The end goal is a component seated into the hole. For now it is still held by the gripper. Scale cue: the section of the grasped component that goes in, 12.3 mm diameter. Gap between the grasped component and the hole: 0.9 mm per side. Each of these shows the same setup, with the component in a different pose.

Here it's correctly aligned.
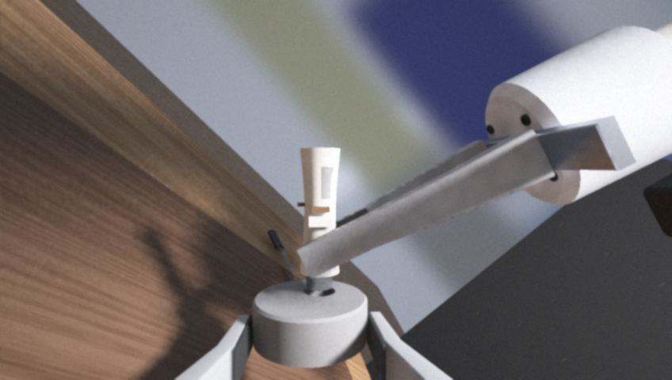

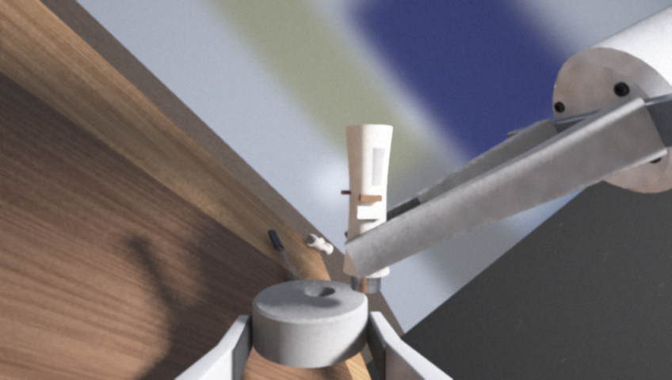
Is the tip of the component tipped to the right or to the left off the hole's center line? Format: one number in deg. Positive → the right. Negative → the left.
0

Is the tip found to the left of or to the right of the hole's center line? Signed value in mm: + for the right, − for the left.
19.8
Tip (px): [365, 288]
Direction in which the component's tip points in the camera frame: [-0.01, 1.00, 0.07]
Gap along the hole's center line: 9.2 mm

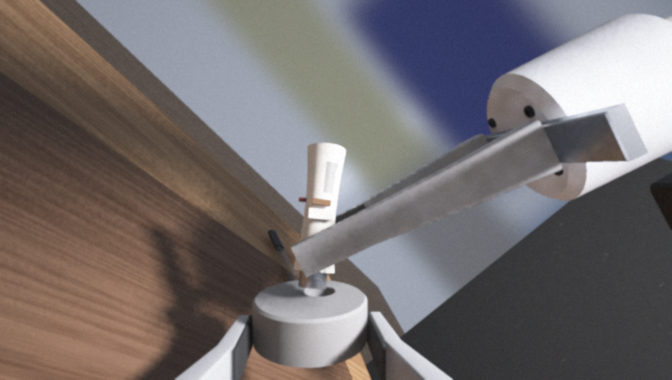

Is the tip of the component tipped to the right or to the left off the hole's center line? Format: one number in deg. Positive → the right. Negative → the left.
-6

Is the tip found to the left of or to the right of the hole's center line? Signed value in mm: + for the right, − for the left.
-3.3
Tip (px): [312, 287]
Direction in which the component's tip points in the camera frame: [-0.09, 0.98, -0.19]
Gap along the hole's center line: 4.6 mm

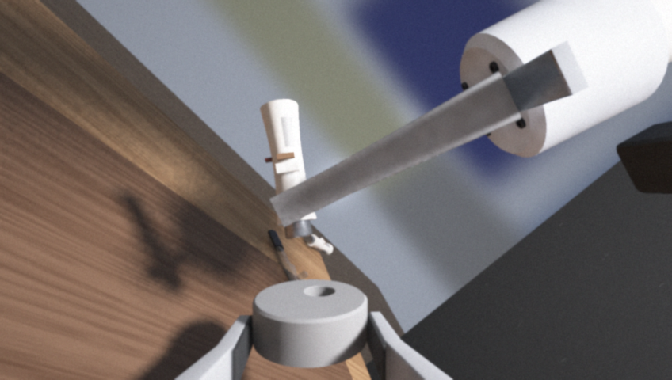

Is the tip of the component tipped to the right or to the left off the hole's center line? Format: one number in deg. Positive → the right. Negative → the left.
9

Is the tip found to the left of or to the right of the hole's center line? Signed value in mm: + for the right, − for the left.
-9.4
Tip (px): [299, 237]
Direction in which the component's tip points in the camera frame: [0.17, 0.98, -0.14]
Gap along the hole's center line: 25.1 mm

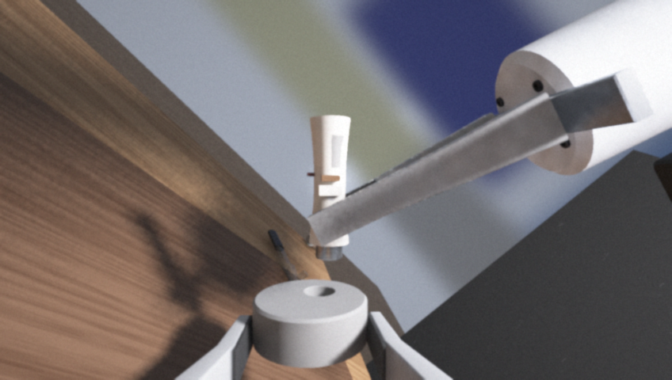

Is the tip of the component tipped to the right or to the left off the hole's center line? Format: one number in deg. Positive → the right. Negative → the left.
0

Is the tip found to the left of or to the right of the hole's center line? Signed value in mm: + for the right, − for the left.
4.2
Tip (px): [328, 257]
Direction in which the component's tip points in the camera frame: [-0.01, 1.00, 0.06]
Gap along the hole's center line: 15.8 mm

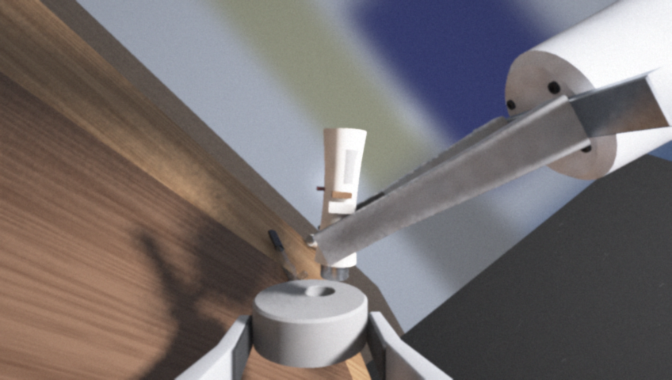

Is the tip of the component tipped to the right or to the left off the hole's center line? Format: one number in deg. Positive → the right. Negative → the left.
-4

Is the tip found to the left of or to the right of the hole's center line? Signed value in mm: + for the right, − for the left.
6.5
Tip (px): [333, 276]
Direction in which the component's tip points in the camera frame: [-0.07, 0.99, 0.08]
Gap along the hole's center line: 9.5 mm

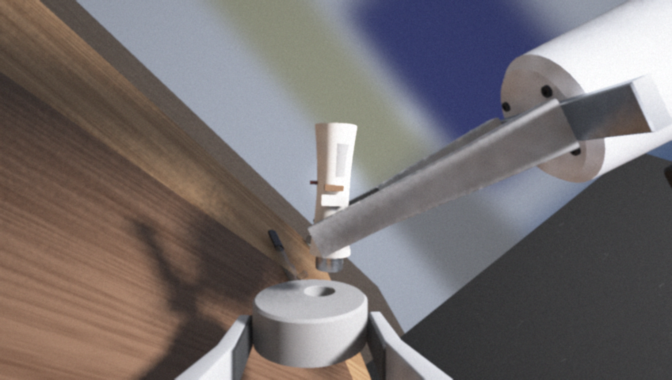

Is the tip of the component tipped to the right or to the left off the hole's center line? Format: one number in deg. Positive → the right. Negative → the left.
-2

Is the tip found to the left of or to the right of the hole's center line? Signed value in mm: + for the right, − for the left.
4.2
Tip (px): [328, 268]
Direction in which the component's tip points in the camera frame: [-0.05, 1.00, 0.08]
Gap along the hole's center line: 12.1 mm
